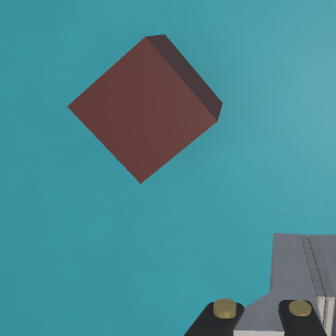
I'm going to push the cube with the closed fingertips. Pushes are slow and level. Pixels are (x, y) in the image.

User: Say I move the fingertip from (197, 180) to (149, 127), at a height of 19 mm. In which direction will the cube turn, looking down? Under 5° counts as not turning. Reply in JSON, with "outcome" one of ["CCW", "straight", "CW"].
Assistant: {"outcome": "CW"}
